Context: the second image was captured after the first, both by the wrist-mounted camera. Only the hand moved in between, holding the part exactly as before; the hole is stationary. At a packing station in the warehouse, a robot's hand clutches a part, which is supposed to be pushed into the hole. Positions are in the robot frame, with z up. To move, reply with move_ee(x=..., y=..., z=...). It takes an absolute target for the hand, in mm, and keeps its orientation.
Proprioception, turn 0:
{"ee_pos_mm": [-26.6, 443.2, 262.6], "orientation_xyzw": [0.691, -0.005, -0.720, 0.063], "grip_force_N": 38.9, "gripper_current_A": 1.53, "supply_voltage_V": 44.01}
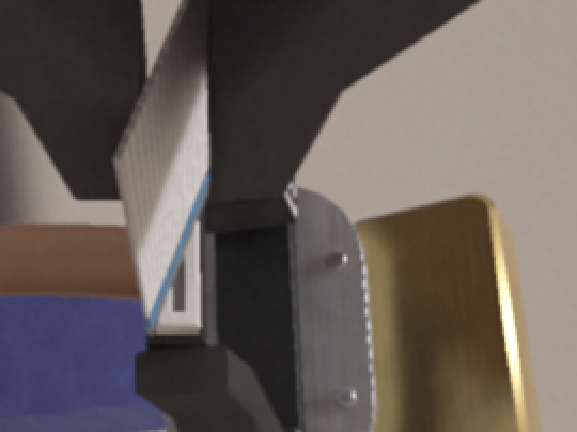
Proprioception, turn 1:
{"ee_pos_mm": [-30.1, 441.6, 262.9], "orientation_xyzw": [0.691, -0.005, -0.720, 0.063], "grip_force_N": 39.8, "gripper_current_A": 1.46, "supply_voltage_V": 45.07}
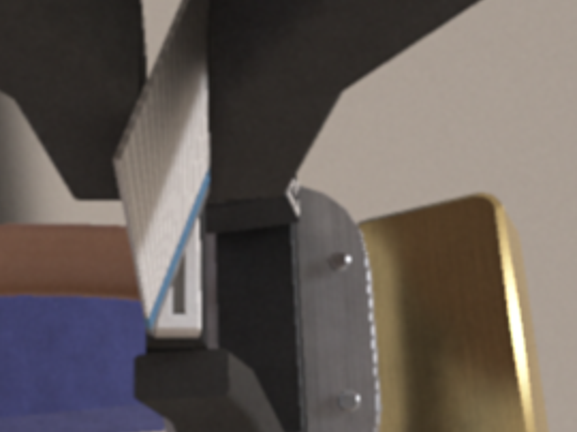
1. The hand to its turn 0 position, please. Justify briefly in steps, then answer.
Now at [-30.1, 441.6, 262.9]
Move by [3.5, 1.6, -0.3]
x: -30.1 + 3.5 = -26.6
y: 441.6 + 1.6 = 443.2
z: 262.9 - 0.3 = 262.6
Final answer: move_ee(x=-26.6, y=443.2, z=262.6)
